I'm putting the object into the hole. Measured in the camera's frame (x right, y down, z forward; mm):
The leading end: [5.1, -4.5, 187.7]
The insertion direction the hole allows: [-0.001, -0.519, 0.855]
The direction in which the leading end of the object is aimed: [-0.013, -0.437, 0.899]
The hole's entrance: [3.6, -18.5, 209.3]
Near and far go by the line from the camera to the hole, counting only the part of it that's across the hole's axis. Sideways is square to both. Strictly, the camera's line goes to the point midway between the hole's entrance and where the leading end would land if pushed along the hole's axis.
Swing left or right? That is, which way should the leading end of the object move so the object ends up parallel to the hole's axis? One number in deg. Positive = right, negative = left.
1

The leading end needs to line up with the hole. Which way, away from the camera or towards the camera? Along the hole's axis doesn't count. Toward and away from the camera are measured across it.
Towards

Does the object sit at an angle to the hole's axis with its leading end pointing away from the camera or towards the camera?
Away

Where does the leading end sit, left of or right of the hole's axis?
Right
